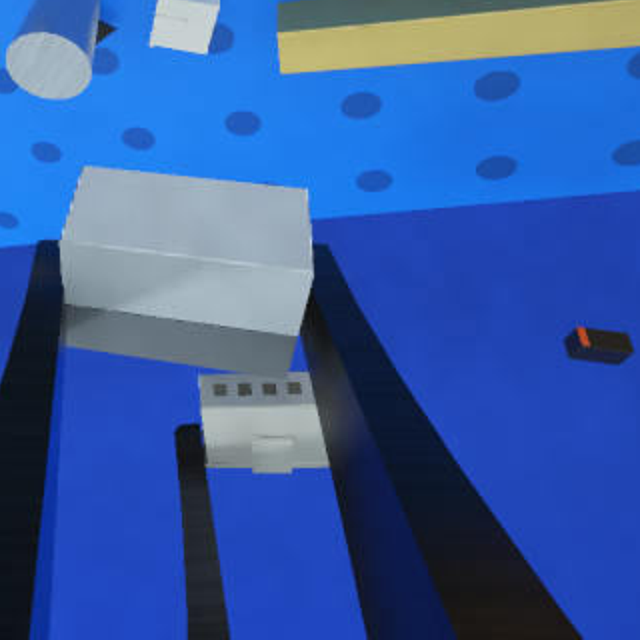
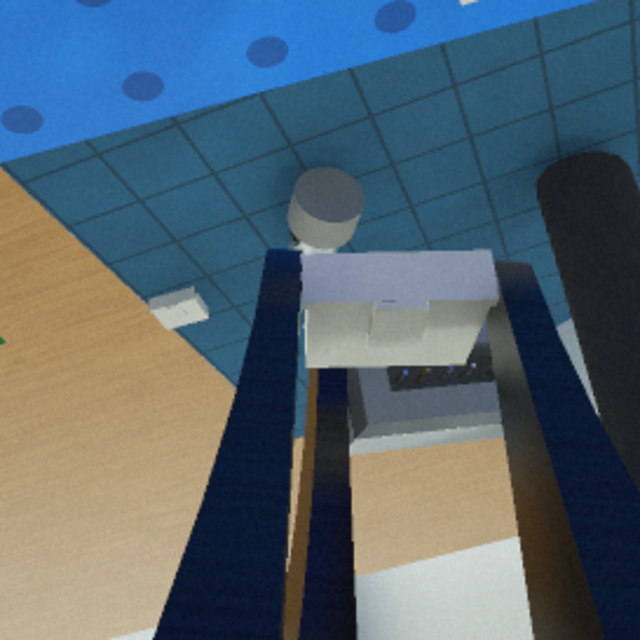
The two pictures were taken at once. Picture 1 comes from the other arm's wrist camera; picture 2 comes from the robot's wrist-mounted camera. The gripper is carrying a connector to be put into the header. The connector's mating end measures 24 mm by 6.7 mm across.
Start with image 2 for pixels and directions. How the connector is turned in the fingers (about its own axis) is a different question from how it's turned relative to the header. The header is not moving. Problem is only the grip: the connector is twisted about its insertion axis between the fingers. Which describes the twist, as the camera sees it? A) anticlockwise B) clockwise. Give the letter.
A

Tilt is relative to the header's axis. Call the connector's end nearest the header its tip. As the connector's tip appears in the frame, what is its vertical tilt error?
Tip tilted down

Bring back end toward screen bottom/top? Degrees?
Toward screen bottom, 4°

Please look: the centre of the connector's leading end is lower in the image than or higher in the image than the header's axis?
Lower

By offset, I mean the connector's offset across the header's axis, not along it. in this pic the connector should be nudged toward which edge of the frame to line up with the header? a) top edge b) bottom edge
a

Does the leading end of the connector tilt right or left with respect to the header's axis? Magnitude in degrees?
Right, 8 degrees

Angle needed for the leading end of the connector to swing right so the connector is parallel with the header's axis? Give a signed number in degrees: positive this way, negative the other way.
-8

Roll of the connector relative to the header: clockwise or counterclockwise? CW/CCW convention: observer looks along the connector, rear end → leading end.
Clockwise

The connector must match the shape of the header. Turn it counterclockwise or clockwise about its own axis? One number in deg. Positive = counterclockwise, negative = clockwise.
+7
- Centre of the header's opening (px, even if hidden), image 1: [178, 319]
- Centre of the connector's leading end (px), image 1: [269, 388]
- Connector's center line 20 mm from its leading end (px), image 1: [269, 441]
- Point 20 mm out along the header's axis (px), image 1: [172, 389]
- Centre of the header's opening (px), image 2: [454, 364]
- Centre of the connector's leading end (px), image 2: [382, 346]
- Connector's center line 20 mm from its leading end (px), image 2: [396, 287]
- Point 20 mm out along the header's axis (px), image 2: [494, 324]
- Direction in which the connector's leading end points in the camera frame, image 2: [0.03, 0.60, 0.80]
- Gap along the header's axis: 15 mm
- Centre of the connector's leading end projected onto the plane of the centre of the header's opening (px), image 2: [361, 374]
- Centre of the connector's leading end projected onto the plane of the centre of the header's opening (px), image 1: [282, 335]
